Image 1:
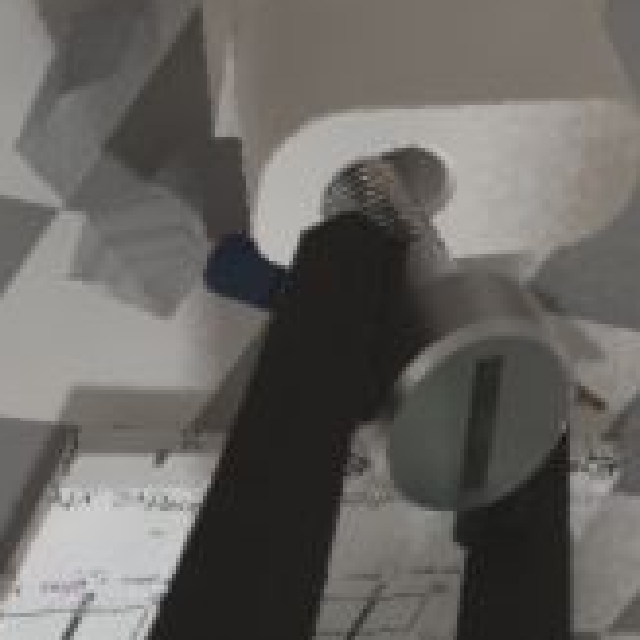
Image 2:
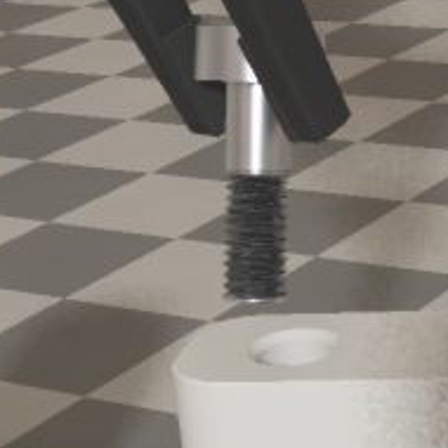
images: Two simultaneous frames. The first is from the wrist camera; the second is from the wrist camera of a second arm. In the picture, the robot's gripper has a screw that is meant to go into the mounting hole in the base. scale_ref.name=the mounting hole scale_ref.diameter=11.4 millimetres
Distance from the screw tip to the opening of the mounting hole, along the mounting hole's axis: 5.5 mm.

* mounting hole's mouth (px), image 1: (401, 190)
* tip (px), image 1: (362, 194)
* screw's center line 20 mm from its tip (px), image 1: (413, 291)
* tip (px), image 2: (255, 299)
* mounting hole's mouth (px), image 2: (294, 346)
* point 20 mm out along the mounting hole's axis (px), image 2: (280, 217)
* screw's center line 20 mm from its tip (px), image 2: (257, 163)
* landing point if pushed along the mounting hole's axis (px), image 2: (259, 333)
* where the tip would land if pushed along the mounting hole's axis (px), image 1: (355, 160)
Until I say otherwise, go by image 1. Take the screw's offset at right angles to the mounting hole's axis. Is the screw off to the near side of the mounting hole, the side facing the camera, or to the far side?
near
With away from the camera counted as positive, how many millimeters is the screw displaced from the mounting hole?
-7.0 mm
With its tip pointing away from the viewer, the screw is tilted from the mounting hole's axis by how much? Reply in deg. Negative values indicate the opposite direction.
13
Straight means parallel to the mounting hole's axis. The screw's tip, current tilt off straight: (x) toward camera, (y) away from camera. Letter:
y
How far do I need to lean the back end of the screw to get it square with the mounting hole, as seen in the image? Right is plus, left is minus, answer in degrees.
-8°
